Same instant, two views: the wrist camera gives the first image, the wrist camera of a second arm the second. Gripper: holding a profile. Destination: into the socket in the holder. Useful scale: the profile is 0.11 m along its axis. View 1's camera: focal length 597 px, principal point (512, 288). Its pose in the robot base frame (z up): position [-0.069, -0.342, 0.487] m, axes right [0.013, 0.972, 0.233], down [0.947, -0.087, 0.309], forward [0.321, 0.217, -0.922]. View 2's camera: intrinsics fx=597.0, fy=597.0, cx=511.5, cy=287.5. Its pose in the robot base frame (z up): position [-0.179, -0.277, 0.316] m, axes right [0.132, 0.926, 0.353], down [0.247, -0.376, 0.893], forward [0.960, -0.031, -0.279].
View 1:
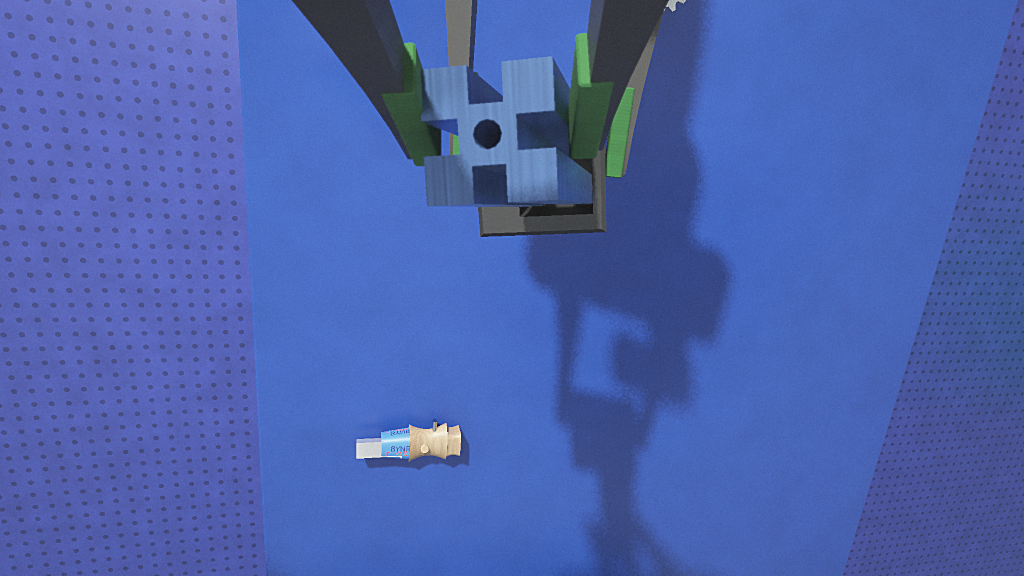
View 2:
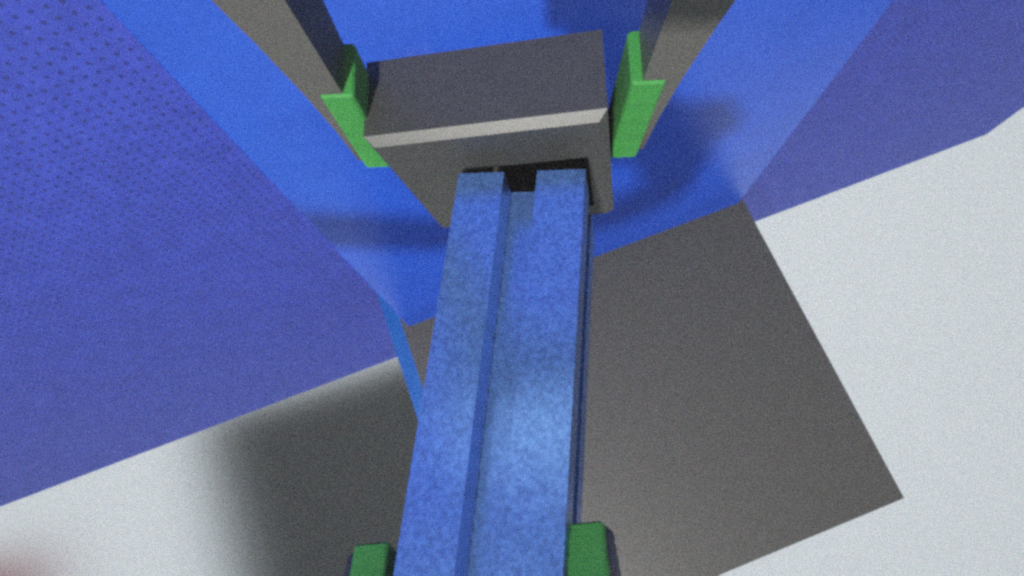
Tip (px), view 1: (553, 167)
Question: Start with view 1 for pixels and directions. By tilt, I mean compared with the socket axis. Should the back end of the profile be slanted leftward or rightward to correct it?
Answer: It should be slanted rightward.
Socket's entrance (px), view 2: (532, 189)
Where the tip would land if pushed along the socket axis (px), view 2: (530, 180)
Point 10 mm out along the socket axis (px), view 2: (534, 224)
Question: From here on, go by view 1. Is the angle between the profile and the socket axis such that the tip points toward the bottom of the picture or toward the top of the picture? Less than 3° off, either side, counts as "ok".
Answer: Down
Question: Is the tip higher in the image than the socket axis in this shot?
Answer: Yes
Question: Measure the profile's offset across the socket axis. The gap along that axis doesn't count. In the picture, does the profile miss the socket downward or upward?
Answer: It misses upward in the picture.
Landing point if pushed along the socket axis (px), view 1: (554, 164)
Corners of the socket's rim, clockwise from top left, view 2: (461, 170), (587, 157), (594, 205), (489, 215)
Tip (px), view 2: (531, 206)
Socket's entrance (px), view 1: (554, 178)
